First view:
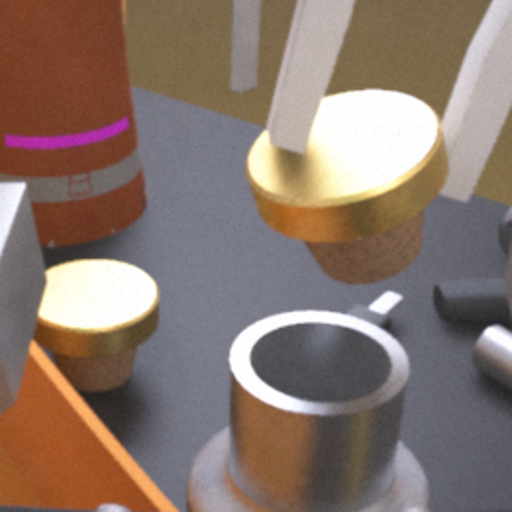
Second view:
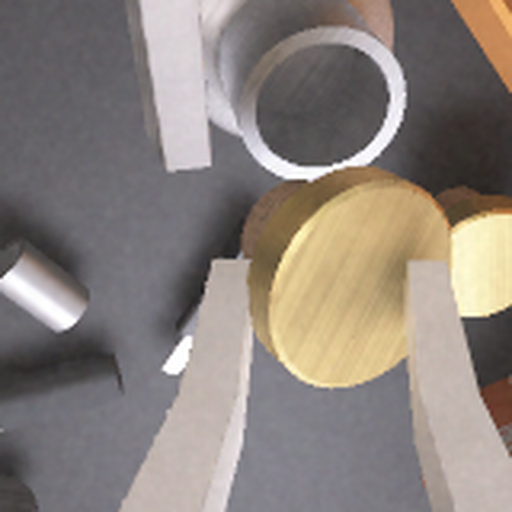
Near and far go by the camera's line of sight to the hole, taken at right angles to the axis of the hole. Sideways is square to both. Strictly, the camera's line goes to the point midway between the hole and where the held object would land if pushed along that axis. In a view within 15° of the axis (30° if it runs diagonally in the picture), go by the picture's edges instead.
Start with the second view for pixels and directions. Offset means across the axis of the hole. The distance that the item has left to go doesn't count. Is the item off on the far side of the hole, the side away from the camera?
Yes
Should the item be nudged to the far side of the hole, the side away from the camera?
No
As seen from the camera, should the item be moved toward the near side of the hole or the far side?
near
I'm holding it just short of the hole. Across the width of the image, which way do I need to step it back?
To the right.
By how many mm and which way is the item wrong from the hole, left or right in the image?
17 mm left
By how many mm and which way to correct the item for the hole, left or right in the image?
17 mm right
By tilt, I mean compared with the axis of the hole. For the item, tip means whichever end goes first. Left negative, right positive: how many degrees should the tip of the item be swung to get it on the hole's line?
20°
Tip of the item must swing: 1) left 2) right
2
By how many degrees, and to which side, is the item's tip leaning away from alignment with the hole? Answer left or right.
20 degrees, left
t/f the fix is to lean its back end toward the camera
false
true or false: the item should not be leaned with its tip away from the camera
true
